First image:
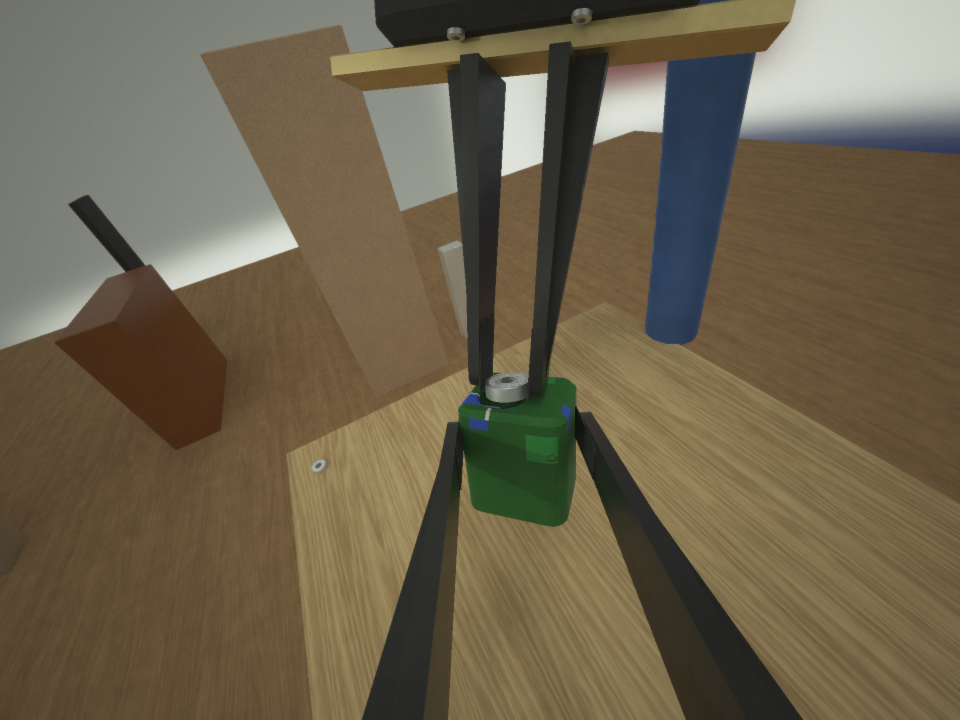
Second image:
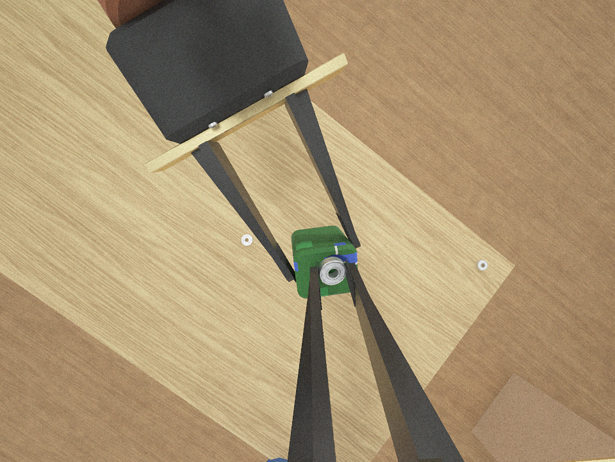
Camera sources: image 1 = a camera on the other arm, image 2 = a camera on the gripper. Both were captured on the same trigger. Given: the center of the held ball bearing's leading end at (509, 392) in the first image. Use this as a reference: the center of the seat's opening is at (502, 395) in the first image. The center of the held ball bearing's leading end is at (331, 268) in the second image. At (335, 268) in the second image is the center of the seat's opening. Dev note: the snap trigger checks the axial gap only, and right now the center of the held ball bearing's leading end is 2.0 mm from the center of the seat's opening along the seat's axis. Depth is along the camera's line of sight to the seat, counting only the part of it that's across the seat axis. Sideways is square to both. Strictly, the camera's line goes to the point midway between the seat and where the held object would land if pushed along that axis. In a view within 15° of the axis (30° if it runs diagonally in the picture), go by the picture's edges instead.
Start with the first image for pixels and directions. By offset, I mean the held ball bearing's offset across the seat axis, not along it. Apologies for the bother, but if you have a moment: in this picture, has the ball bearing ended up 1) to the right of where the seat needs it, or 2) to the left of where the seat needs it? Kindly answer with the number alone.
1
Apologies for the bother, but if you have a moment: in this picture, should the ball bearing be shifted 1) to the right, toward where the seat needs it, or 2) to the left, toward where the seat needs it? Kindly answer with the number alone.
2
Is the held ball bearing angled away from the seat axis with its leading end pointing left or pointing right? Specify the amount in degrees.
right, 2°
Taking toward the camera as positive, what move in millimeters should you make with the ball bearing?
-2 mm
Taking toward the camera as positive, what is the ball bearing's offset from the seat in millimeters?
2 mm
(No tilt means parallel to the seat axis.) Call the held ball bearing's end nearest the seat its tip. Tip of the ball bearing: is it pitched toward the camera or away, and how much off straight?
Toward, 7°
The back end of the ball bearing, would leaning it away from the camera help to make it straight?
No
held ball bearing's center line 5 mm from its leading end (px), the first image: (507, 381)
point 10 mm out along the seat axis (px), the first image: (500, 373)
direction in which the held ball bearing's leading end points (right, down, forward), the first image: [0.12, 0.95, 0.29]
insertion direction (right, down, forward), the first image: [0.10, 0.91, 0.41]
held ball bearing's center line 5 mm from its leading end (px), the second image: (333, 273)
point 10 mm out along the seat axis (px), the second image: (338, 275)
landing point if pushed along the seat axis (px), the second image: (330, 267)
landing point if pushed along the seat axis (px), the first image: (509, 397)
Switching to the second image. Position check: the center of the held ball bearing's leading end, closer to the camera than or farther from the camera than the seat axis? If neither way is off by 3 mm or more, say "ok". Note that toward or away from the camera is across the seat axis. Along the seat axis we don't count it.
ok
